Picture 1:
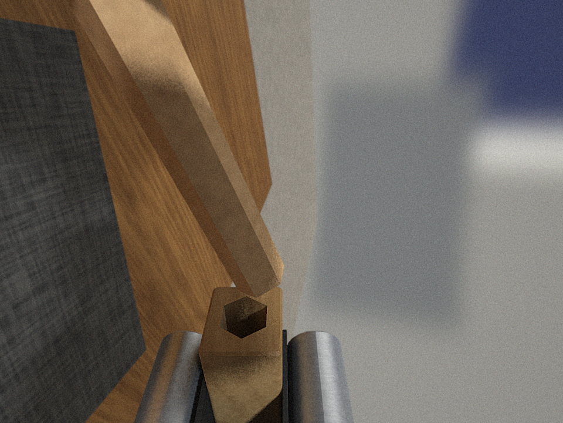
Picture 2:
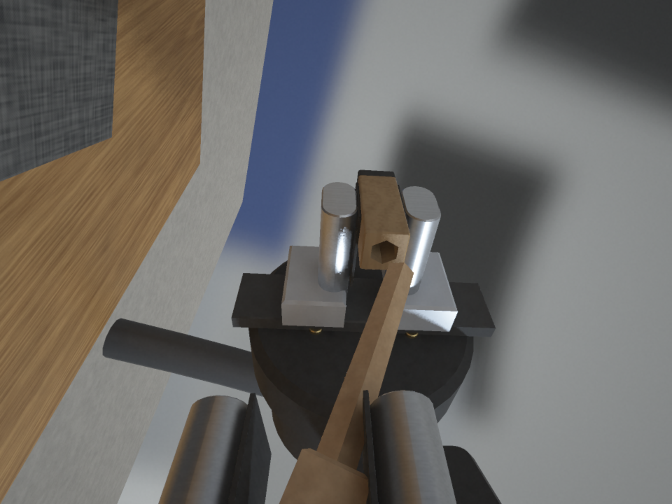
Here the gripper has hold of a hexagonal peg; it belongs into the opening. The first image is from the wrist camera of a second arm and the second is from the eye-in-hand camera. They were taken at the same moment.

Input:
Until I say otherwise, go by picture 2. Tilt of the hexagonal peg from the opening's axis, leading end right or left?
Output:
right

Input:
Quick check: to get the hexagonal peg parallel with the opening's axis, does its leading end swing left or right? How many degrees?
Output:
left, 18°
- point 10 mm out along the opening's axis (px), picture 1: [239, 267]
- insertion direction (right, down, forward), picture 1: [0.00, 0.84, 0.54]
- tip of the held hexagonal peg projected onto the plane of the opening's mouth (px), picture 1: [263, 315]
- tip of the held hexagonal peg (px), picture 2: [399, 273]

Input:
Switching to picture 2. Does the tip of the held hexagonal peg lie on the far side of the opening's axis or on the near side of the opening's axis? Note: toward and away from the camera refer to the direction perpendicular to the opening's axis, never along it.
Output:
far side

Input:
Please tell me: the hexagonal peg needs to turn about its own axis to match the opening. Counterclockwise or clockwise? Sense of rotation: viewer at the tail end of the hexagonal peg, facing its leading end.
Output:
counterclockwise

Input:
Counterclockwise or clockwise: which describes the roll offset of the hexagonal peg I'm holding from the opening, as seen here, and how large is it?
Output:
Clockwise, 8°.

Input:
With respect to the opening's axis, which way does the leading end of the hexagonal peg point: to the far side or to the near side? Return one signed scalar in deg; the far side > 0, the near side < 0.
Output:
+8

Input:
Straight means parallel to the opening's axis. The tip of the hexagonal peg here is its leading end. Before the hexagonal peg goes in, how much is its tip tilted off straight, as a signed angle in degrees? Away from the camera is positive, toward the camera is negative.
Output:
+8°

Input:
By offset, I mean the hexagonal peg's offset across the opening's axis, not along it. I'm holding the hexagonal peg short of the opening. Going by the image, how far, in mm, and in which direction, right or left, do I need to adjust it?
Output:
2.8 mm, left

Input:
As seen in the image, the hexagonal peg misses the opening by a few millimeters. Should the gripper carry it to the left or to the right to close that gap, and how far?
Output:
To the left, 2.8 mm
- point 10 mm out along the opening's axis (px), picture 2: [388, 278]
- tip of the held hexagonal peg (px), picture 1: [261, 277]

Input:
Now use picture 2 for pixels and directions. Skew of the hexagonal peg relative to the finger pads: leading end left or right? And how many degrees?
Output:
right, 20°
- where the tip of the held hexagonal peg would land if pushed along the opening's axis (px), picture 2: [395, 252]
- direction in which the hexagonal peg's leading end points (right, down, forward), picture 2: [0.33, -0.56, 0.76]
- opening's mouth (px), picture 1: [244, 316]
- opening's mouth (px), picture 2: [384, 252]
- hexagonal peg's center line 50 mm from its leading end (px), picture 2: [328, 481]
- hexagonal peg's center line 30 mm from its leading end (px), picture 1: [144, 54]

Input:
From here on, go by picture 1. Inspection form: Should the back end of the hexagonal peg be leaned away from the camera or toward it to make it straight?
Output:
The back end should be leaned 4° toward the camera.

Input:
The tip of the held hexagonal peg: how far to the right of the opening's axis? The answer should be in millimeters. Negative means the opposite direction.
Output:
+2.9

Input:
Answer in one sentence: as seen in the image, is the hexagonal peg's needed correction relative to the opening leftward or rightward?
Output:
Its needed correction is leftward.
